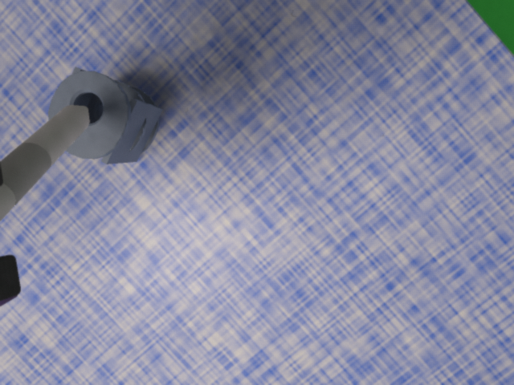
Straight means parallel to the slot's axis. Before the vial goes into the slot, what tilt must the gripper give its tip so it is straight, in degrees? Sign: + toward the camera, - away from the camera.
+10°
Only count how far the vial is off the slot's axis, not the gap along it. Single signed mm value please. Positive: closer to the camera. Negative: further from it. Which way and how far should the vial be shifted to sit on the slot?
-4.9
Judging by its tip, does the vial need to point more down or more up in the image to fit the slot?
down
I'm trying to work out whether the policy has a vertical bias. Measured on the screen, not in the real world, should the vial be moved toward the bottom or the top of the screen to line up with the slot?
Top
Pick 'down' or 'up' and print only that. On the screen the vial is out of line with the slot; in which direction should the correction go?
up
